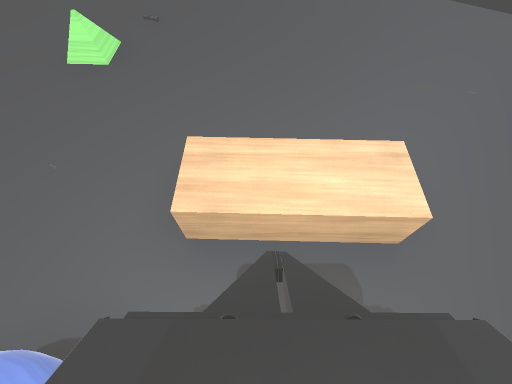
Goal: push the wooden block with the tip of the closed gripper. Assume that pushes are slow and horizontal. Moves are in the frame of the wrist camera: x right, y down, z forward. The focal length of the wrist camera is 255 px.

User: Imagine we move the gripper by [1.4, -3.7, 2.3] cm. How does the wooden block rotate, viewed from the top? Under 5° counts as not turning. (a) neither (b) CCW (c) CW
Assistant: a

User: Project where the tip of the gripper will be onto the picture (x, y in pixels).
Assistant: [296, 183]

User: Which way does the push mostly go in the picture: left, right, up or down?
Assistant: up

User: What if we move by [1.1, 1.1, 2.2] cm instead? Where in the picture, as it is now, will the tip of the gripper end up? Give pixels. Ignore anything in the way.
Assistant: [291, 265]
